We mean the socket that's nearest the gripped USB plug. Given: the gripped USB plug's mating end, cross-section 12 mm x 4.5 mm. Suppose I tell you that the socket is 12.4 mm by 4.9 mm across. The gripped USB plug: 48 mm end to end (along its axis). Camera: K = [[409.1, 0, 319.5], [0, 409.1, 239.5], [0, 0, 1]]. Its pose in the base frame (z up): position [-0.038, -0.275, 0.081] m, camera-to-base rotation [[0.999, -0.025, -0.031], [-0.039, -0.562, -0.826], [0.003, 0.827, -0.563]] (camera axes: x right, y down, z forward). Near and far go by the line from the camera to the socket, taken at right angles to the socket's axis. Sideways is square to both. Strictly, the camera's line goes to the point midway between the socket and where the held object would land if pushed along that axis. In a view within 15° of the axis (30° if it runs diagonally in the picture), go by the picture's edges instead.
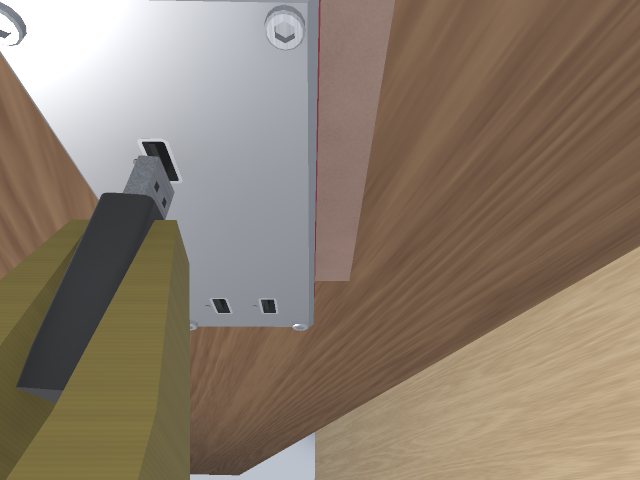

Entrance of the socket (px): (161, 162)
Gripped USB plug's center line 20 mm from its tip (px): (128, 250)
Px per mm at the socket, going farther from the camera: 2.9
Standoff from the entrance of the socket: 3.7 mm

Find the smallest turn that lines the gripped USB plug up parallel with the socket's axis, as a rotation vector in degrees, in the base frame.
[-1, 4, 0]

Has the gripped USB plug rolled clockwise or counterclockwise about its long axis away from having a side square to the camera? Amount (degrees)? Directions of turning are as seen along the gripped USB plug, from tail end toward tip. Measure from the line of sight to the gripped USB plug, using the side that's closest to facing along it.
29° counterclockwise

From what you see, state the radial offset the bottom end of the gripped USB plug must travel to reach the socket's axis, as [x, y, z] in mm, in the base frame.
[0.0, 0.0, 0.0]

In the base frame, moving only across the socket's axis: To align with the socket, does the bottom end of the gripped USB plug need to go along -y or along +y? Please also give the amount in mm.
0.0 mm

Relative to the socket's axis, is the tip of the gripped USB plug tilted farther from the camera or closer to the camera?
Closer

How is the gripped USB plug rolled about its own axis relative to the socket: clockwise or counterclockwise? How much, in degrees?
0°

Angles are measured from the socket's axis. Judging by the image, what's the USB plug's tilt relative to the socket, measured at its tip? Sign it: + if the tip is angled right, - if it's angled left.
3°

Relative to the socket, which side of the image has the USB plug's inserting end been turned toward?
Right
